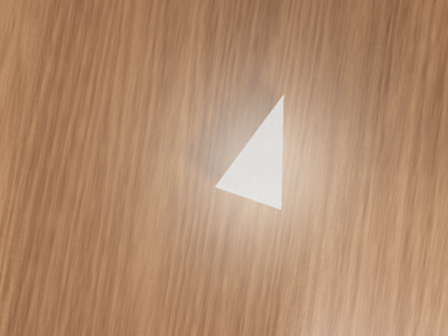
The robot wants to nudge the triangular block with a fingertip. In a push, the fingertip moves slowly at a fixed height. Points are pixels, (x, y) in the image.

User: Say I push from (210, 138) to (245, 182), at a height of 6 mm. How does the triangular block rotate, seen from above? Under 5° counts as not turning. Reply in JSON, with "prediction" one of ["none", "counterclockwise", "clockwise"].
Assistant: {"prediction": "counterclockwise"}
